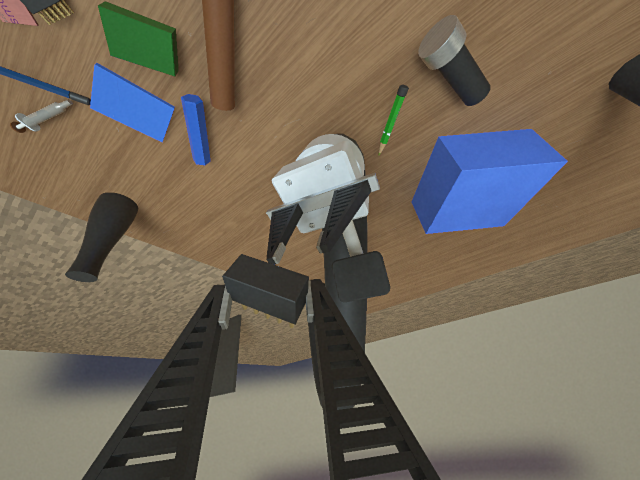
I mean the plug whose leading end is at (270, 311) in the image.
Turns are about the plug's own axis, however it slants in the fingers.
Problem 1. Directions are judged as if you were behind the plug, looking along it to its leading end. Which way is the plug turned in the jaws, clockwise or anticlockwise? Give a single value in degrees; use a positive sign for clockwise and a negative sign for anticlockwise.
+27
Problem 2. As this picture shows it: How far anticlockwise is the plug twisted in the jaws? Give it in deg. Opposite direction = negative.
-27
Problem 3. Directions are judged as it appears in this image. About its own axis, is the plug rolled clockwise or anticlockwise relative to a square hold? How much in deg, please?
Clockwise, 27°
